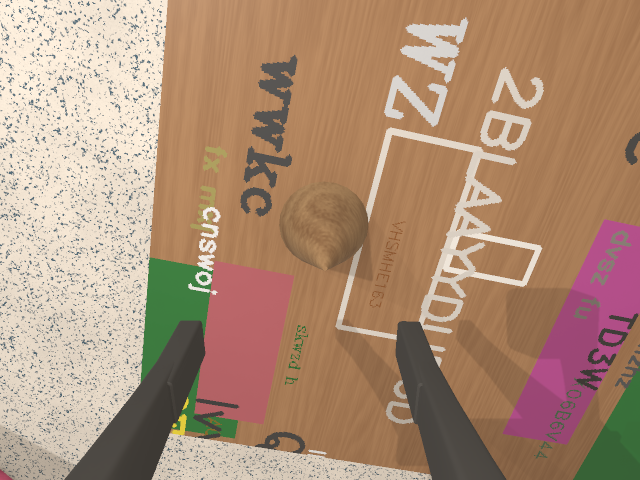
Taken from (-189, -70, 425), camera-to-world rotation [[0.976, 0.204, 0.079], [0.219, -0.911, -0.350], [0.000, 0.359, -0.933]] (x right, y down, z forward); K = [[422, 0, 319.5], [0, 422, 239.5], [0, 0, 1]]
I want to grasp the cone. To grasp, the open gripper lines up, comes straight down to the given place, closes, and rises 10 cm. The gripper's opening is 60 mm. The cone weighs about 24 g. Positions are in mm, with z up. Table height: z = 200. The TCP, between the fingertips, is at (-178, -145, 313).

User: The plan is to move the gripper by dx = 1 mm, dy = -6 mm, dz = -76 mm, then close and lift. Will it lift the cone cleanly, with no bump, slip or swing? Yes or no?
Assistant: Yes

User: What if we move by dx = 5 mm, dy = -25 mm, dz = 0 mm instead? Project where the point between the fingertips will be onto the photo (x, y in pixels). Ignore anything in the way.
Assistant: (299, 402)

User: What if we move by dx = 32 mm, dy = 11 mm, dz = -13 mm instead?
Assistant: (402, 306)
